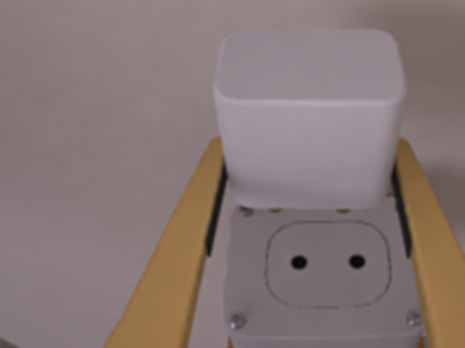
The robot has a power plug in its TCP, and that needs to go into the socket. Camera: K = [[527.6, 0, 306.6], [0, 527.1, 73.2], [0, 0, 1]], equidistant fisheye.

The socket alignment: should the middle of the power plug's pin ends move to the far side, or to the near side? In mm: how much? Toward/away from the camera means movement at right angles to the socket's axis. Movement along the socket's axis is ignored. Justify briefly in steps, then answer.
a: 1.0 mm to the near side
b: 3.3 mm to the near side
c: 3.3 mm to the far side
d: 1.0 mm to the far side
Tip at (309, 208), socket at (328, 262)
Gap along the axis ≈ 31.1 mm
Pushed straight in, it lands at (311, 259)
Its miss has a component of 2.7 px to the far side
Scale that way ≈ 2.64 px/mm
Offset = 2.7 / 2.64 = 1.0 mm
So: a

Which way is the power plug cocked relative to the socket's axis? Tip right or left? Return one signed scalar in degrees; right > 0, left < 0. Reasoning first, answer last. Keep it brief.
Tip at (309, 208)
50 mm back along its center line: (310, 74)
If it were straight, that would be at (304, 75)
The difference has a component of 5.8 px right
At about 4.72 px/mm, that's 5.8 / 4.72 = 1.2 mm
Its back end leans asin(1.2 / 50) = 1° that way, so its tip points left
So: -1

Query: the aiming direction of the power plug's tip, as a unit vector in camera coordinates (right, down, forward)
[0.00, 0.75, 0.66]

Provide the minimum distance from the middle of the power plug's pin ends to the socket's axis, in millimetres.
5.7
